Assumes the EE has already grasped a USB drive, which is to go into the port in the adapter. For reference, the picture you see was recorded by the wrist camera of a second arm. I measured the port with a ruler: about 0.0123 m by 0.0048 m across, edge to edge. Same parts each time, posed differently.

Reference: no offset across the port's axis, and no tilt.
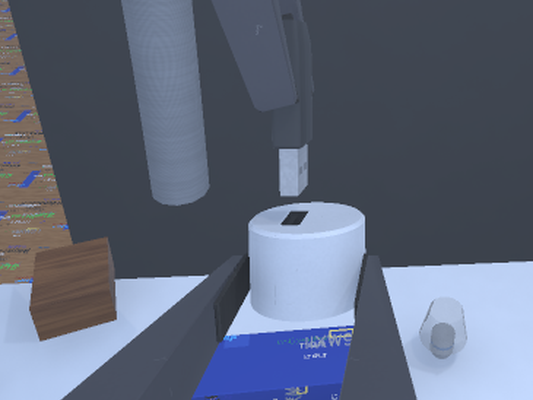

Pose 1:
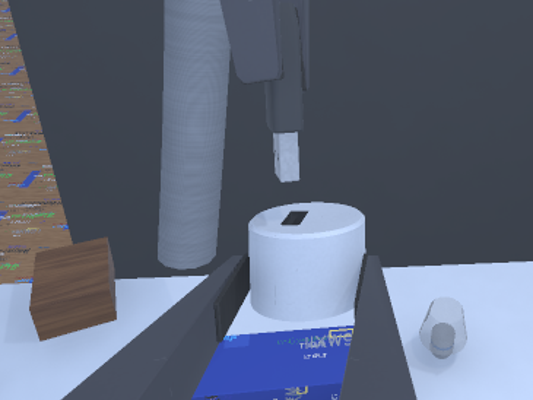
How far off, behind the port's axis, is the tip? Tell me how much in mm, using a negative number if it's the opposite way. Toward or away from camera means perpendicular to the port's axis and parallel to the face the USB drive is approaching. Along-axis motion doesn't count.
-1.4

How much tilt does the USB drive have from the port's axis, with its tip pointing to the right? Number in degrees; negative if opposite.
1

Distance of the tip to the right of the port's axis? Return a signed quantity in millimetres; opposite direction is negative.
-1.7

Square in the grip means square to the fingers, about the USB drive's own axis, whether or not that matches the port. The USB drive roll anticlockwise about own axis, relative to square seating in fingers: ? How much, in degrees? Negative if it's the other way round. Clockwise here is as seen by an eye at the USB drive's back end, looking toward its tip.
24

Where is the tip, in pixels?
(287, 176)

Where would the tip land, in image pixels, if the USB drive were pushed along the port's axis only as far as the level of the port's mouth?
(288, 219)

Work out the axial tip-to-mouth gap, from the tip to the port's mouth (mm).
10.9 mm

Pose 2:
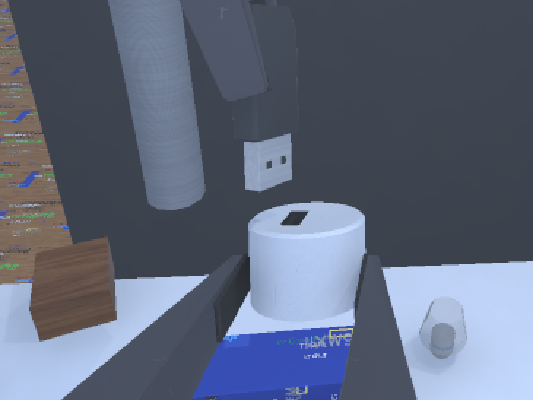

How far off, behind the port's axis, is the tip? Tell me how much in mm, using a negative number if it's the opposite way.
-5.4

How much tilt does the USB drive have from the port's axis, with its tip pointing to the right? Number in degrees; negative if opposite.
0

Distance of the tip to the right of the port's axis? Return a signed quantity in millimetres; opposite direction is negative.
-5.9

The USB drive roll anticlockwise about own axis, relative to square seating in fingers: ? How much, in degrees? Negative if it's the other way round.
-24

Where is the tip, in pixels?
(269, 184)

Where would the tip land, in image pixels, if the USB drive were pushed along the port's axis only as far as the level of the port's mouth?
(270, 225)

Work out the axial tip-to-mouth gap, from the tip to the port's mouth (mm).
10.2 mm

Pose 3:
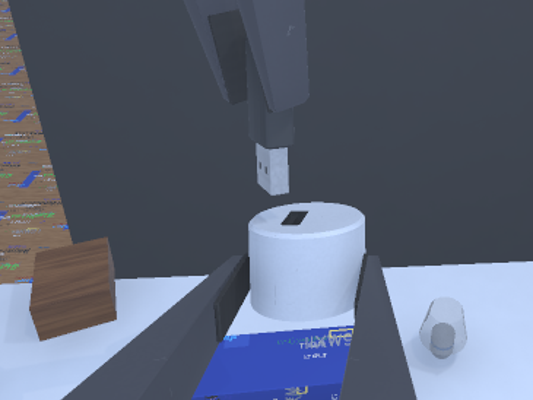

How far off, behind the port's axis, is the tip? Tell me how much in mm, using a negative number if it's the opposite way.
1.6

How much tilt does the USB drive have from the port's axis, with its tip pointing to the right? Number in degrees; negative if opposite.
1

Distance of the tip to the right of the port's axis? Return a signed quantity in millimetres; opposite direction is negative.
-5.3

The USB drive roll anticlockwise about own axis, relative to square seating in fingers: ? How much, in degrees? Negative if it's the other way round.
-13

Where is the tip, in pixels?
(273, 188)

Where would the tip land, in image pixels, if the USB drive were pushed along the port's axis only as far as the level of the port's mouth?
(273, 217)

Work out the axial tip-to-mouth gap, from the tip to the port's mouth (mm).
7.5 mm

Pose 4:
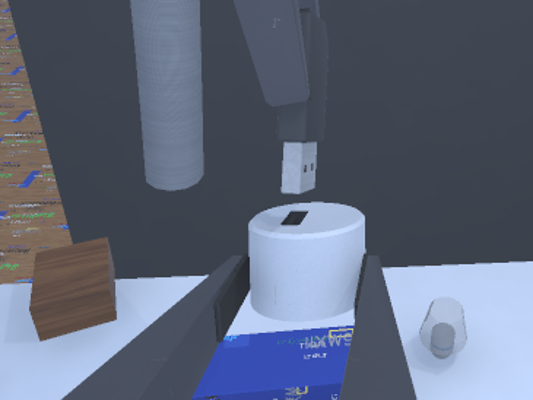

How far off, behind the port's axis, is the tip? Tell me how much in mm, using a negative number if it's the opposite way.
-5.9

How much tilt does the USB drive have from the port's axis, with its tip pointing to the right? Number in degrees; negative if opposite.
-4

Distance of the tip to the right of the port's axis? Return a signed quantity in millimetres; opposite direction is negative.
1.0

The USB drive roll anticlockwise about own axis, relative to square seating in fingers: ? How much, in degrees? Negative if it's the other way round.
-7

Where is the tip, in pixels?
(298, 190)

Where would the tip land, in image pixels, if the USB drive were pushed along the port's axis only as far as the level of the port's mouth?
(299, 224)

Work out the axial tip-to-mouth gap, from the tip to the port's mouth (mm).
8.4 mm

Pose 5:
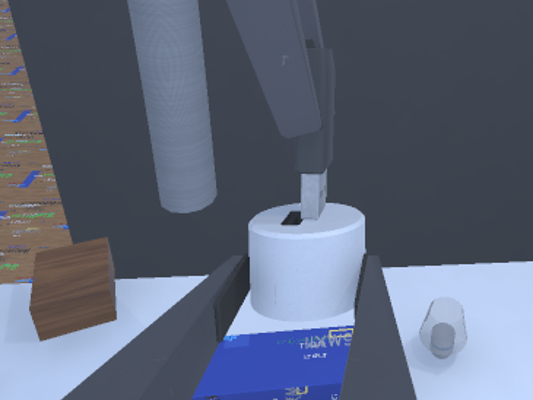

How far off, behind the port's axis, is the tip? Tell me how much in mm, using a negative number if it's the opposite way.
2.9

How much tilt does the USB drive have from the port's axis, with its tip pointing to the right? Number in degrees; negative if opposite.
-2

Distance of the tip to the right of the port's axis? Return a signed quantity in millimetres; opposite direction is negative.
4.7

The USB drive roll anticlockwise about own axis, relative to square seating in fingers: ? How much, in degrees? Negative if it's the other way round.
0

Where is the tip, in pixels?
(313, 212)

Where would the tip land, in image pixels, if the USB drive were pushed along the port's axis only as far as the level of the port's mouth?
(313, 213)

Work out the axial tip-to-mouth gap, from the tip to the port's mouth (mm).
0.4 mm
